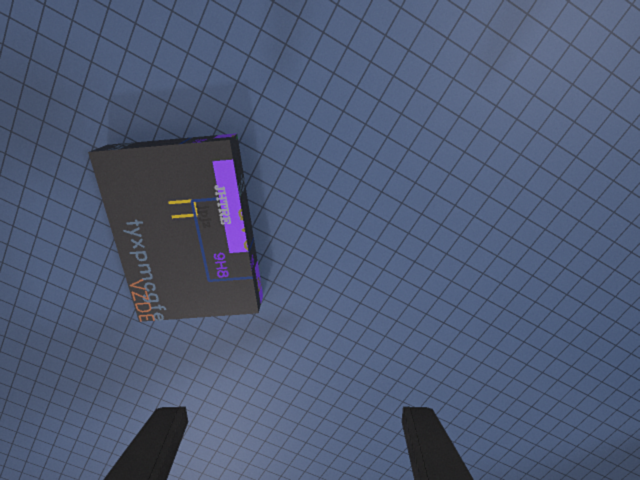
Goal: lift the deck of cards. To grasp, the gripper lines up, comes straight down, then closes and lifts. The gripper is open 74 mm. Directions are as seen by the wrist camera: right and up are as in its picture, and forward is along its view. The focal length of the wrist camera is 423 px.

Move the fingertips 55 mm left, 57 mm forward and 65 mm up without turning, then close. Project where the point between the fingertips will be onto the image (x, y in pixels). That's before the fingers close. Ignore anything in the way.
(186, 228)

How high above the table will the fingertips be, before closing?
7 mm

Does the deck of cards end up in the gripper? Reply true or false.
true
